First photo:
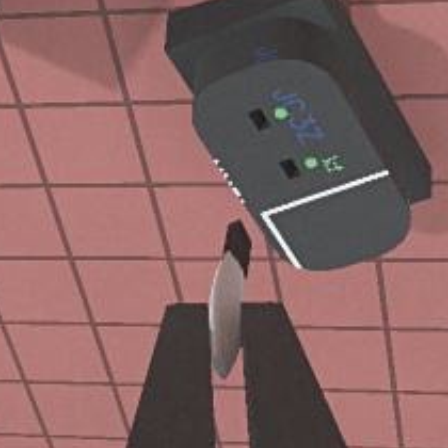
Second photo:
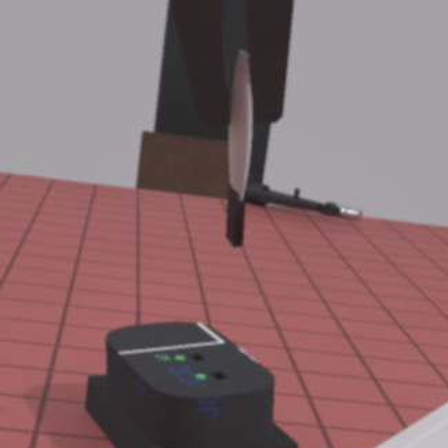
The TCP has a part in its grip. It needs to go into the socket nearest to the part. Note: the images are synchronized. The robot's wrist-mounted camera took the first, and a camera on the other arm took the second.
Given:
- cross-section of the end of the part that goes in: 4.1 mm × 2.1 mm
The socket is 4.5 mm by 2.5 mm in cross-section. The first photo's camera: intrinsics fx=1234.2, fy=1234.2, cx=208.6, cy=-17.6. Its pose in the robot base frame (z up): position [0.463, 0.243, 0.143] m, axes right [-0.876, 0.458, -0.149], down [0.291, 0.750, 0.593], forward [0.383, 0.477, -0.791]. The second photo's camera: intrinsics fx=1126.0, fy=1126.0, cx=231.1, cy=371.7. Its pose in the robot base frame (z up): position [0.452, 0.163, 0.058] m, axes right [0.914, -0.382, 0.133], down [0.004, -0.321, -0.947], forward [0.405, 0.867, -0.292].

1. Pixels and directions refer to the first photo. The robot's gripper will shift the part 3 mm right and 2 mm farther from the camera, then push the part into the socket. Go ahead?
Not yet. Swing the part's tail end 3° right and 21° farther from the camera, pivoting on its tip. Then make that move, and guide it straight in.
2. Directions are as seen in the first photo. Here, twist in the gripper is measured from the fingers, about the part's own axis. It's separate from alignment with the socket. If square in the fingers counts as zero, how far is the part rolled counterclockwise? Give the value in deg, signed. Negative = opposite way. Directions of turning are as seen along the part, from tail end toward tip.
26
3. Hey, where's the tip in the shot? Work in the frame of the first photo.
(240, 232)
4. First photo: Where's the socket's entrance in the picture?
(259, 119)
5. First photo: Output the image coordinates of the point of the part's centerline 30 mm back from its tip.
(224, 330)
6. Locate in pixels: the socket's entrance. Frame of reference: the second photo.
(218, 375)
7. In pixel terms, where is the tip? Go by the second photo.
(234, 241)
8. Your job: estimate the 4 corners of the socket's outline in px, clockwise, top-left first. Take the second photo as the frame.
(209, 372), (220, 371), (228, 378), (217, 380)
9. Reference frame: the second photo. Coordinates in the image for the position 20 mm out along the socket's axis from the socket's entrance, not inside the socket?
(220, 281)
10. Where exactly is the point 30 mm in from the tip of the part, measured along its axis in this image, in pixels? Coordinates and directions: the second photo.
(241, 101)
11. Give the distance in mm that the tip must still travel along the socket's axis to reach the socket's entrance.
29 mm
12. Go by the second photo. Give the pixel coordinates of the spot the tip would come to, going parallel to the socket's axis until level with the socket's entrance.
(230, 379)
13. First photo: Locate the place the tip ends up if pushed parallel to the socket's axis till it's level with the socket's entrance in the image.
(244, 110)
